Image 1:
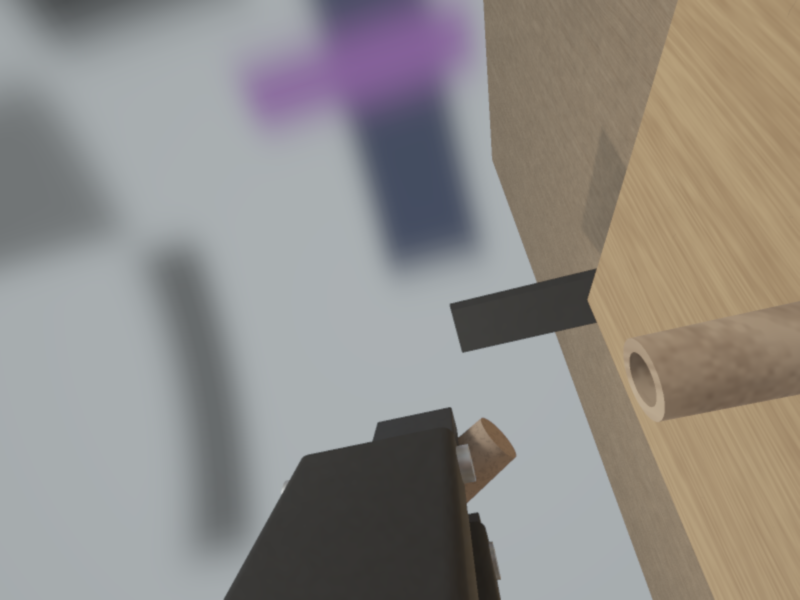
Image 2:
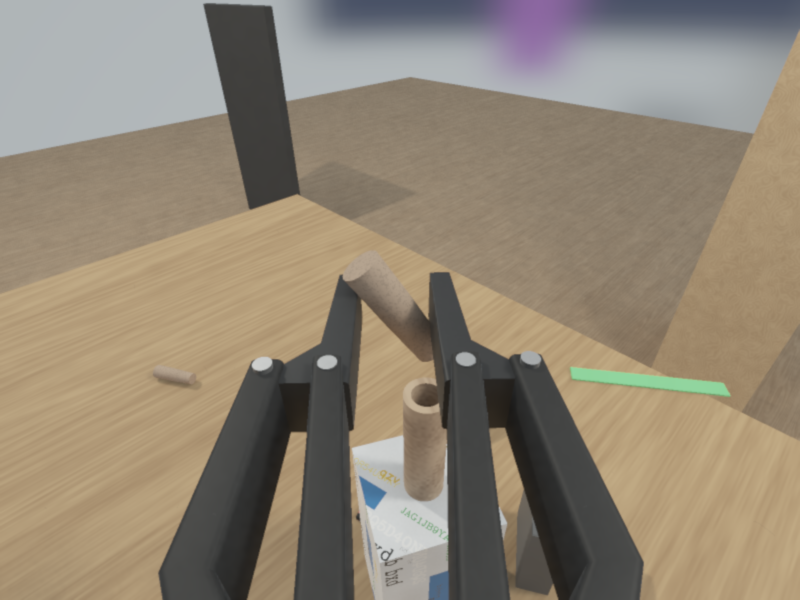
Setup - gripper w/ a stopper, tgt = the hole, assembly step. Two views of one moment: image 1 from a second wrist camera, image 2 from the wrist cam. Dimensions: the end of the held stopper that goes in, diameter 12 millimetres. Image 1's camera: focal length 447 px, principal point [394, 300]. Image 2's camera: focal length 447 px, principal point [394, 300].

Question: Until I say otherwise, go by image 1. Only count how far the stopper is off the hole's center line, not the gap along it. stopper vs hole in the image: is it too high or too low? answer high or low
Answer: low

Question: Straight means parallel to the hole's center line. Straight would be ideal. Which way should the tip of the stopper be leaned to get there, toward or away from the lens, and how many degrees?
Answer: Away from the lens, 18°

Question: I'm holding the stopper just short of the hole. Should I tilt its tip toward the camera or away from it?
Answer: Away from the camera.

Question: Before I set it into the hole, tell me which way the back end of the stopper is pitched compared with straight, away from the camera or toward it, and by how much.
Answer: Away from the camera by 18°

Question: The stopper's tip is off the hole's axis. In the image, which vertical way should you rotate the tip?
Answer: Down

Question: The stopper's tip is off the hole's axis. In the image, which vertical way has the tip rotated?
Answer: Up

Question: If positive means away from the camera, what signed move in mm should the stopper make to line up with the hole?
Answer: +10 mm
